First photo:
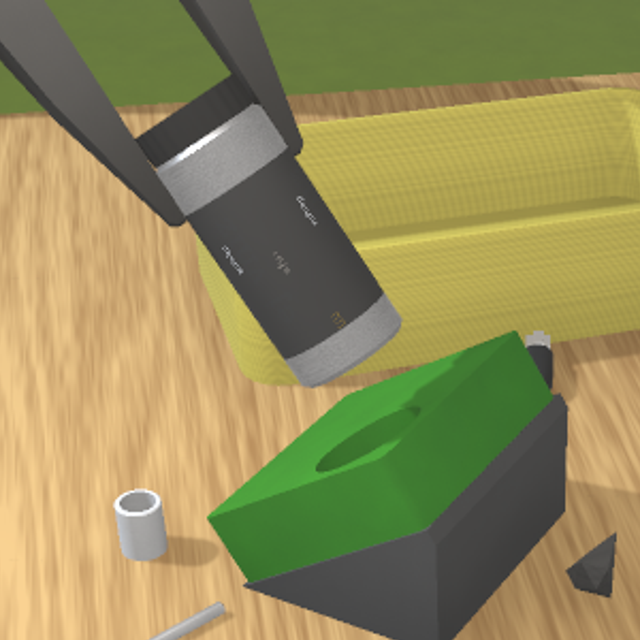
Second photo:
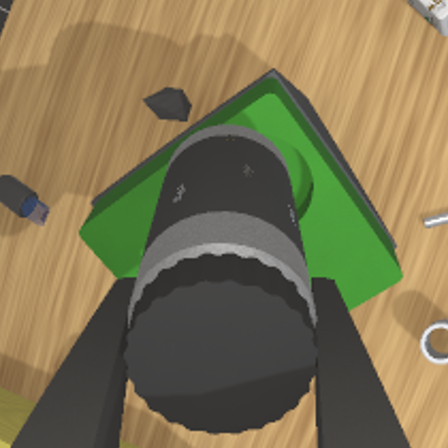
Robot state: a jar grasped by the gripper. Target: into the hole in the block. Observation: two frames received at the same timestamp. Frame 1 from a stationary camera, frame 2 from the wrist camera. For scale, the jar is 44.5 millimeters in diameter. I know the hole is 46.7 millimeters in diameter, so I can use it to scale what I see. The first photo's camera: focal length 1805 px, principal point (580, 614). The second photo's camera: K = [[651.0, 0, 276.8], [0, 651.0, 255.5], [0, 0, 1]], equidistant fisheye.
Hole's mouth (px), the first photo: (368, 438)
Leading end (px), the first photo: (354, 356)
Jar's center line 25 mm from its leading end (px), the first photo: (316, 299)
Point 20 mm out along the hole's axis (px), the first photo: (340, 394)
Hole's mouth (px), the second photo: (256, 187)
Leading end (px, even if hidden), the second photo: (227, 182)
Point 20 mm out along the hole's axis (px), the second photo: (254, 206)
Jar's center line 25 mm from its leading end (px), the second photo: (226, 210)
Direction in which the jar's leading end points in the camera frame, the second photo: [-0.05, -0.47, 0.88]
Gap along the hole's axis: 31.5 mm
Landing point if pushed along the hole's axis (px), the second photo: (233, 154)
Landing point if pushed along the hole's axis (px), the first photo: (398, 428)

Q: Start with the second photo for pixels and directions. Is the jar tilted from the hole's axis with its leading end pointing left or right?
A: Left

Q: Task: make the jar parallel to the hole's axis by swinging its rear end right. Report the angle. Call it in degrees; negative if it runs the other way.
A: -3

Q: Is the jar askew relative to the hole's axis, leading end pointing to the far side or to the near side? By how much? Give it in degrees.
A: 0°

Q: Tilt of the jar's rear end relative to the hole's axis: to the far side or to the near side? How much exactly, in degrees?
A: 0°

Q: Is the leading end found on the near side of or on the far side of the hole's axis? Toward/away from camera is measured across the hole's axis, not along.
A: Near side

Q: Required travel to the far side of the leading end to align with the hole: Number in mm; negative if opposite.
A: 13.0
